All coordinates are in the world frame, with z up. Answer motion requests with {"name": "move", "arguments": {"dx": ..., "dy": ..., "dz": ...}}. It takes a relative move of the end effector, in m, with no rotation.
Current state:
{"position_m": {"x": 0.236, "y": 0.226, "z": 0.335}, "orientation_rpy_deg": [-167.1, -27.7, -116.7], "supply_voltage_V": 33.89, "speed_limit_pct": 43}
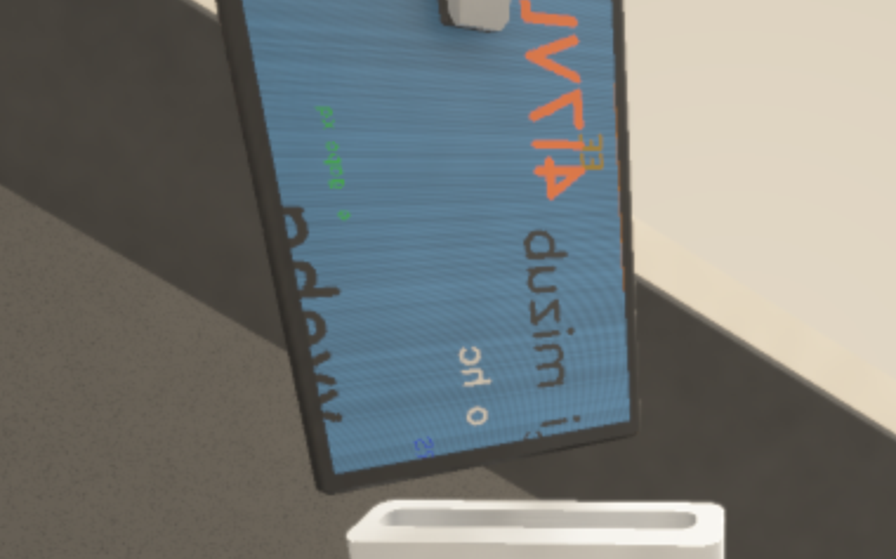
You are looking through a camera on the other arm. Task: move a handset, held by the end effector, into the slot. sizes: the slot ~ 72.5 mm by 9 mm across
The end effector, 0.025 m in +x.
{"name": "move", "arguments": {"dx": 0.025, "dy": 0.000, "dz": 0.000}}
